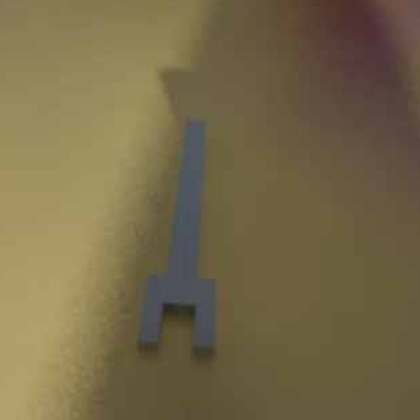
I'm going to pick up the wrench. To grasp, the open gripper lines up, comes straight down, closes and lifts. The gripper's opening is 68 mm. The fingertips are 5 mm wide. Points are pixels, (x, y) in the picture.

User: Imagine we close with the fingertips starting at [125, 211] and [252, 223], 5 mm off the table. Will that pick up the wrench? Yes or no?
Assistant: Yes
